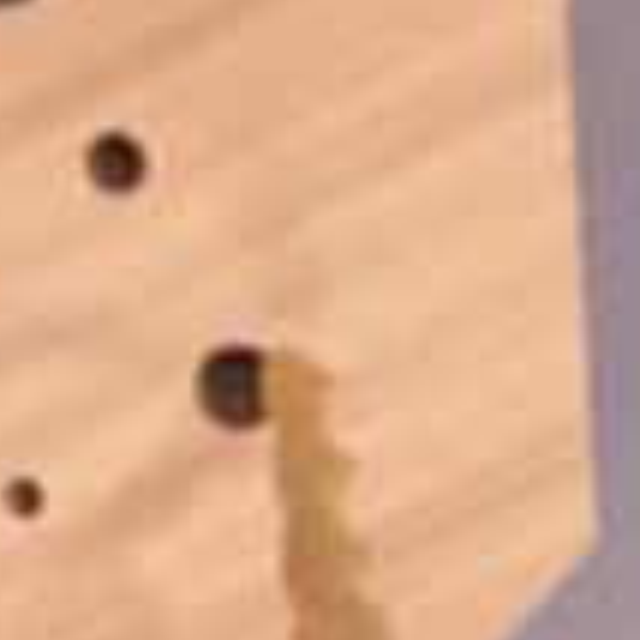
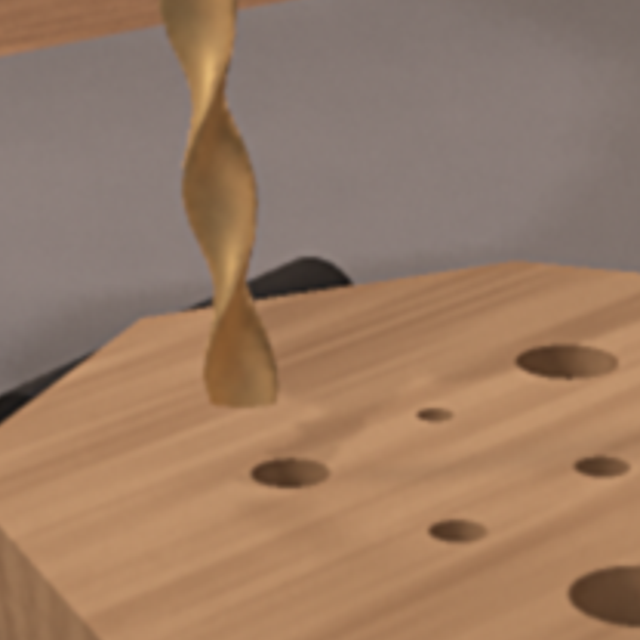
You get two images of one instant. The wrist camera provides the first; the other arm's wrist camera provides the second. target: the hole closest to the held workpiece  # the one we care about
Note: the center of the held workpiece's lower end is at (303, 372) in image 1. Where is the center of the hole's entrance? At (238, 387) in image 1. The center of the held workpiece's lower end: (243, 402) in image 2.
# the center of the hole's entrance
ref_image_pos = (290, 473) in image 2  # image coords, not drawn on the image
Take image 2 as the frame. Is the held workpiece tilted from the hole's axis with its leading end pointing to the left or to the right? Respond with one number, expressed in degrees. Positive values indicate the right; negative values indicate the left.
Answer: 5
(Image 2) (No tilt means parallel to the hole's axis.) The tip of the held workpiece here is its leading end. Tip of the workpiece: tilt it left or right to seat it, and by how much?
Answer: Left by 5°
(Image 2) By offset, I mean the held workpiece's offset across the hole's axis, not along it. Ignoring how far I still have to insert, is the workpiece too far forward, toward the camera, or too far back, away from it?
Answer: It's too far forward.
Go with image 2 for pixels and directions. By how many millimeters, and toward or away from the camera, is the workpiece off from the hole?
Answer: 4.5 mm toward the camera.
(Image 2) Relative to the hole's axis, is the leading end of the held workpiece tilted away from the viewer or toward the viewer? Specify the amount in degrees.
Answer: Toward, 4°
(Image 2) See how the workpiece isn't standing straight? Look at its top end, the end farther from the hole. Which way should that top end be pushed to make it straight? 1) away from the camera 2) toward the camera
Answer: 2
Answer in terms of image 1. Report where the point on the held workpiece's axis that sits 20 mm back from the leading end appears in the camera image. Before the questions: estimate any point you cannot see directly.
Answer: (318, 480)
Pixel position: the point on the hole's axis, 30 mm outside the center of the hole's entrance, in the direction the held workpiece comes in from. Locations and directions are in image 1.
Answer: (214, 513)
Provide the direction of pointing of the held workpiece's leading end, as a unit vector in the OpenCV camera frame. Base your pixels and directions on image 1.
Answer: [-0.08, -0.45, 0.89]
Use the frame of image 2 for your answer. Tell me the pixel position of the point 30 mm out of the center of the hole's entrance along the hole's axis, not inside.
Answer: (287, 104)
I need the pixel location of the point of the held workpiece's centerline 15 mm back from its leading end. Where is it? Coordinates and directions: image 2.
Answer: (221, 213)
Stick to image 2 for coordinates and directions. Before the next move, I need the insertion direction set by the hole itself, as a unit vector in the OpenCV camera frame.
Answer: [0.03, 0.89, 0.46]
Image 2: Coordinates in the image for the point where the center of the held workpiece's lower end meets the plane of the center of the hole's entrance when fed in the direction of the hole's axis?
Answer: (245, 494)
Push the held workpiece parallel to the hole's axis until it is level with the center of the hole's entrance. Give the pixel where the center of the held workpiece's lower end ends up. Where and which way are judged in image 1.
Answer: (305, 345)
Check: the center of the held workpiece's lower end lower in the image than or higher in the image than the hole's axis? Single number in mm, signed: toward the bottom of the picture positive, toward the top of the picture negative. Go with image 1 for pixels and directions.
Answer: -3.1
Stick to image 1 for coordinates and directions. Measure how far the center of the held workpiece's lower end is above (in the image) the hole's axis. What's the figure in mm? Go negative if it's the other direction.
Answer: 3.1
